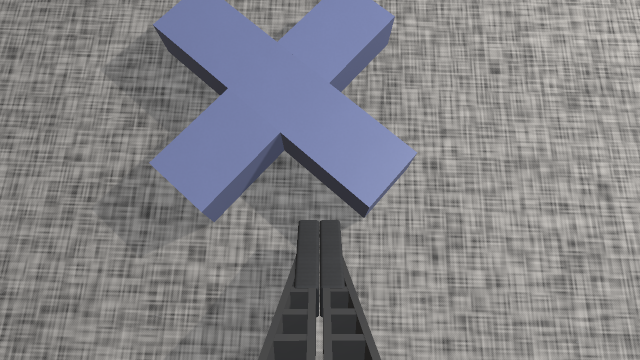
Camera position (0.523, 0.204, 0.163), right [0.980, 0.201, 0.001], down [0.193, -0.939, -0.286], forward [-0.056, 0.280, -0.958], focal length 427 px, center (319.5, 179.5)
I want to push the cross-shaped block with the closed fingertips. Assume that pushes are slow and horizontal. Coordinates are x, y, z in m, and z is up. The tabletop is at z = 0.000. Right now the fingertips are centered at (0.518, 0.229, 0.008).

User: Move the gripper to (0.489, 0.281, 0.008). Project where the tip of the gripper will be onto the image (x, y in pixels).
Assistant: (275, 95)

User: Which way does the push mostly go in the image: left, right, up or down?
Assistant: up

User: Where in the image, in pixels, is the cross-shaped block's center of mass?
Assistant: (280, 97)

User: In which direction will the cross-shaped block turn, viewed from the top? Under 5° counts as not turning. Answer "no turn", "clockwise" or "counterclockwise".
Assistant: no turn

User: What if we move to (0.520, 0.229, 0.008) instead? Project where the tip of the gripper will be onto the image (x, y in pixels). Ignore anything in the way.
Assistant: (326, 235)

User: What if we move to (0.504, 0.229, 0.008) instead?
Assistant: (282, 226)
